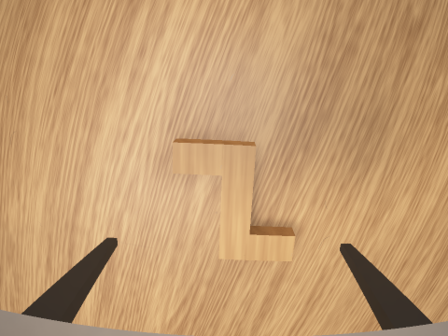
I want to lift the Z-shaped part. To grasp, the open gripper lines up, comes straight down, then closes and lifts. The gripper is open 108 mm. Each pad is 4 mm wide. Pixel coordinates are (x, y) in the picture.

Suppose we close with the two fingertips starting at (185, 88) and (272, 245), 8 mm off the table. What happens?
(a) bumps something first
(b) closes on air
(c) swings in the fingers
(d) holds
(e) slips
a
